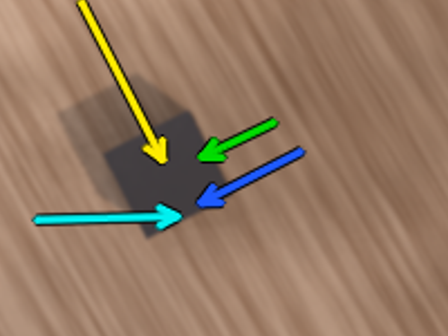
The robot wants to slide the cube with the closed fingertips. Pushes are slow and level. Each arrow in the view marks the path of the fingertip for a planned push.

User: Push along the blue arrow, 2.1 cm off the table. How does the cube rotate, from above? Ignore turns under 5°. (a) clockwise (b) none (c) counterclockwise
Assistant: a
